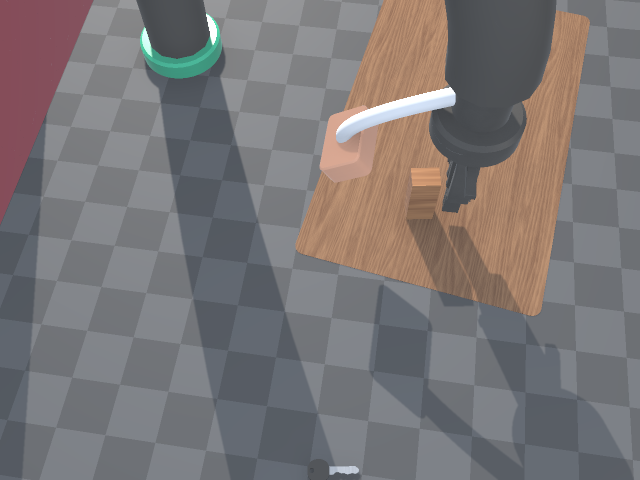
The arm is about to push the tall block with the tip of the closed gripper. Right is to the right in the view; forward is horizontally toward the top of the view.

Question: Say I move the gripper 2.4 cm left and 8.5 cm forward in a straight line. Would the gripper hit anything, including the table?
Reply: Yes.
